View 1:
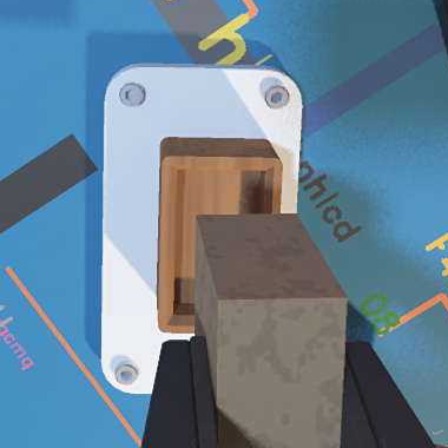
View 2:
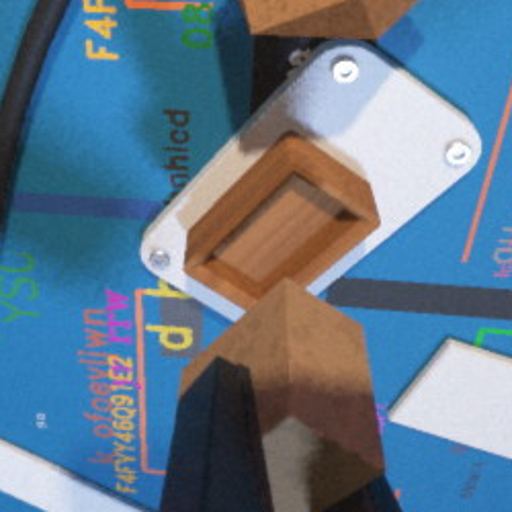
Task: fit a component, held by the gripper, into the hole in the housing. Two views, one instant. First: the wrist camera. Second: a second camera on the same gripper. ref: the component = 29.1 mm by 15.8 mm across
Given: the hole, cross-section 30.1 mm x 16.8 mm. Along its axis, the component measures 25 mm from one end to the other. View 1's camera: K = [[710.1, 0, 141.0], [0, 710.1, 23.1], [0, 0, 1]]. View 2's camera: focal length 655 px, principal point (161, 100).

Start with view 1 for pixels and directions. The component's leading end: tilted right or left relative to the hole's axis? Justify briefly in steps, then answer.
Leading end at (244, 300)
20 mm back along its center line: (271, 382)
If it were straight, that would be at (266, 383)
The difference has a component of 4.6 px right
At about 7.66 px/mm, that's 4.6 / 7.66 = 0.6 mm
Its tail end leans asin(0.6 / 20) = 2° that way, so its leading end points left
Answer: left

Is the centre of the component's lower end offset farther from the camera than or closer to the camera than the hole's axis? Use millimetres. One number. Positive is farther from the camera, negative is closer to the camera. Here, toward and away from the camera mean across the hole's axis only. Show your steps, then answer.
View 1: leading end at (244, 300), hole at (219, 247)
View 2: leading end at (267, 347), hole at (277, 247)
Let g be the gap along the axis, d the offset away from view 1's camera, and s the offset to the right in view 1
s ≈ 1.8 mm
In view 1 it looks 8.7 mm out along the axis: 0.45 g + 0.89 d - 0.01 s = 8.7
In view 2 it looks 16.6 mm out along the axis: 0.66 g - 0.67 d - 0.33 s = 16.6
Solving: g = 23.8 mm, d = -2.2 mm
Answer: -2.2

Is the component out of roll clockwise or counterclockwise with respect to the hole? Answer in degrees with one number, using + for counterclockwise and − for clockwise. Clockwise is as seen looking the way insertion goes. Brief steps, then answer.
Across its leading end, its midline runs from (194, 301) to (293, 299)
Matched to the hole, that would run from (194, 300) to (293, 300)
So it's rolled about 1° counterclockwise
Answer: +1

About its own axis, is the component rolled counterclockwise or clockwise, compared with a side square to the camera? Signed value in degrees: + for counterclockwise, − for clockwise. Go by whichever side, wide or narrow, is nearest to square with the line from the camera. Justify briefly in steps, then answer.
Across its leading end, its midline runs from (194, 301) to (293, 299)
Square to the camera, that would run from (196, 316) to (291, 285)
So it's rolled about 18° clockwise
Answer: -18

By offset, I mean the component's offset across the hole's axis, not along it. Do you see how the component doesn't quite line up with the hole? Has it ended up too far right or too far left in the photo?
It's ended up too far right.

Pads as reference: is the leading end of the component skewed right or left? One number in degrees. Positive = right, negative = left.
-2
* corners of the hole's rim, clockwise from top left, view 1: (177, 171), (266, 173), (259, 320), (173, 319)
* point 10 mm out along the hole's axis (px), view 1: (225, 273)
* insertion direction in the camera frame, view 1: [-0.01, -0.15, 0.99]
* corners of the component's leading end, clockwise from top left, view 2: (181, 368), (285, 275), (362, 324), (252, 409)
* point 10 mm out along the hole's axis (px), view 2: (279, 283)
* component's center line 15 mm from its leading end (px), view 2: (267, 426)
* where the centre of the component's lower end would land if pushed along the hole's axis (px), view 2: (264, 252)
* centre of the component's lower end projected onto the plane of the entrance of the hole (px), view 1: (225, 234)

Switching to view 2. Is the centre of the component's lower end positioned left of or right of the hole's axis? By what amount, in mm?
2.7 mm left
